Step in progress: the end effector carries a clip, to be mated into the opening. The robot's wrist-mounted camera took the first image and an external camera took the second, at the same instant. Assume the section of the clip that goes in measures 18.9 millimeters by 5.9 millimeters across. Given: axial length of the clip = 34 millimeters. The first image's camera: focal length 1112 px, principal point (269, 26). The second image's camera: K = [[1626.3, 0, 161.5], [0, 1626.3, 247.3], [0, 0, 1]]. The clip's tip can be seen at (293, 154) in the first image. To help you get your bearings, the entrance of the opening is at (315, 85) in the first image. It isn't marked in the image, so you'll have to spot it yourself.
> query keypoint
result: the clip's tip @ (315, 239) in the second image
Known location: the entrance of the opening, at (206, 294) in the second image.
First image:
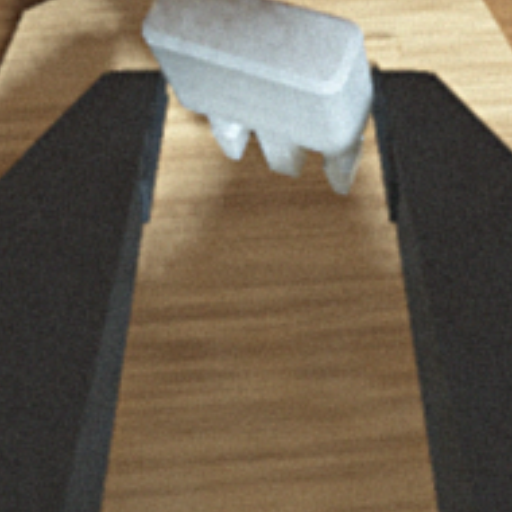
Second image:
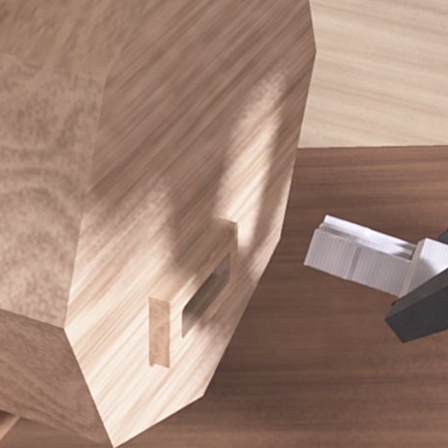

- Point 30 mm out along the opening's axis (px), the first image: (325, 16)
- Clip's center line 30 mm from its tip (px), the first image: (255, 46)
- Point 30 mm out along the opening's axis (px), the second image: (368, 342)
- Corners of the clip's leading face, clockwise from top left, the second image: (327, 215), (316, 247), (303, 264), (314, 230)
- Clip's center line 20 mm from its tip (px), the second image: (430, 277)
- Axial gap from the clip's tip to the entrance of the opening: 18 mm
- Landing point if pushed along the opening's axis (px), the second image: (219, 213)
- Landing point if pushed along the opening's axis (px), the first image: (290, 182)
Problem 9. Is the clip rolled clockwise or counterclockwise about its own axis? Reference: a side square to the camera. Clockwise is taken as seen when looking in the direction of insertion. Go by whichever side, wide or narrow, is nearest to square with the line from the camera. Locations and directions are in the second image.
Counterclockwise
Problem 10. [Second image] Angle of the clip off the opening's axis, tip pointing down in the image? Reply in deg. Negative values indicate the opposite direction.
-3
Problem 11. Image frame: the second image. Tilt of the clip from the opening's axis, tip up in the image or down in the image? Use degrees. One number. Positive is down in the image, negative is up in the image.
-3
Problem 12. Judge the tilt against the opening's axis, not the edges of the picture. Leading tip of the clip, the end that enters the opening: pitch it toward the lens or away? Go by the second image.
Away
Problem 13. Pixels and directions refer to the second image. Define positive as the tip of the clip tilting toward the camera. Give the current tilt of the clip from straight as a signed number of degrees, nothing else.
13
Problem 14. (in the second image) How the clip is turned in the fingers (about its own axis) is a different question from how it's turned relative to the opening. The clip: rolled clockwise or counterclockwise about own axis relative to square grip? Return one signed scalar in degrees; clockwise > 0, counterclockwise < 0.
22
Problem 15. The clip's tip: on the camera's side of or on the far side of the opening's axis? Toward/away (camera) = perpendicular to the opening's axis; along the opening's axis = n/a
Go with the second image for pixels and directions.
Camera's side
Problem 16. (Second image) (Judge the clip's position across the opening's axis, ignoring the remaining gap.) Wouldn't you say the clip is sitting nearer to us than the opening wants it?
Yes
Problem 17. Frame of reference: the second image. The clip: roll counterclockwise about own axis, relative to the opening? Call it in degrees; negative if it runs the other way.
-25
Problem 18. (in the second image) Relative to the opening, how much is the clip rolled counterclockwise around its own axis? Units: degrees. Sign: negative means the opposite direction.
-25
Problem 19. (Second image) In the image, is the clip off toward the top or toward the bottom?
Top
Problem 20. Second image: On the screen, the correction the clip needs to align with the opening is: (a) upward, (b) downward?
(b) downward
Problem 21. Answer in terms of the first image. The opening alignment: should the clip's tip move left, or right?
Right
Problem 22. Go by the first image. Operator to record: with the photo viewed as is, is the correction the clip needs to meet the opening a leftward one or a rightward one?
Rightward
